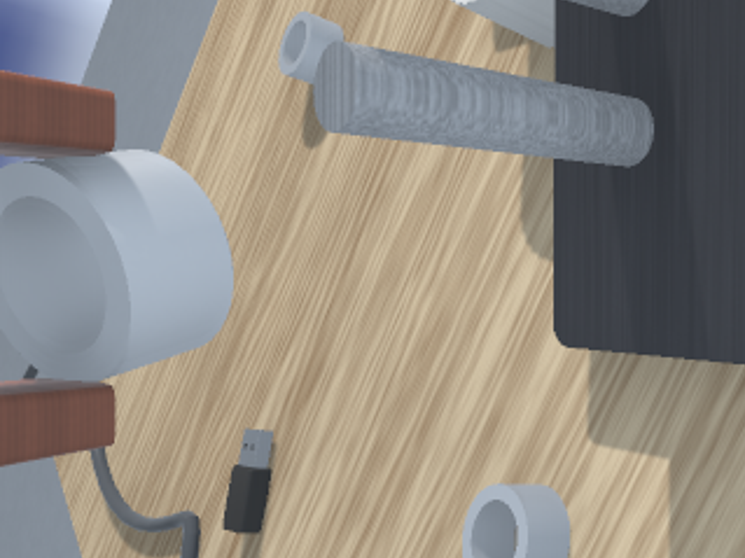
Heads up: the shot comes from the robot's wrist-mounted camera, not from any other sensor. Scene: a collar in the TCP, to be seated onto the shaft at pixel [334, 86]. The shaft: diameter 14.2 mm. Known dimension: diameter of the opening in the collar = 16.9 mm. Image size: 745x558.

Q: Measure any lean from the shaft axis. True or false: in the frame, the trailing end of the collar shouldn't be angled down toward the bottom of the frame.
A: True

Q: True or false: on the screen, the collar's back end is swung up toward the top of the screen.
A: False

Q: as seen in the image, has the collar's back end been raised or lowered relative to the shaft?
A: it's been lowered.

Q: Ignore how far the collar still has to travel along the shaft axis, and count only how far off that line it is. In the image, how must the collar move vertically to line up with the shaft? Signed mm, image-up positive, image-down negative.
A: +23.9 mm

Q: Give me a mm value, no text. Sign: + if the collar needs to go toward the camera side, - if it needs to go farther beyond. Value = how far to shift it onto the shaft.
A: -23.6

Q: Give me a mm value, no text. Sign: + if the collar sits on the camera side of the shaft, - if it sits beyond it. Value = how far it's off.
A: 23.6

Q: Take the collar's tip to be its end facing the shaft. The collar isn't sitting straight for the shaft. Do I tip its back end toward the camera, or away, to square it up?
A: Away

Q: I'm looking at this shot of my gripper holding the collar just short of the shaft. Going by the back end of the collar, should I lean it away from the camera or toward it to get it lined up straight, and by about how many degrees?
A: Away from the camera, 19°
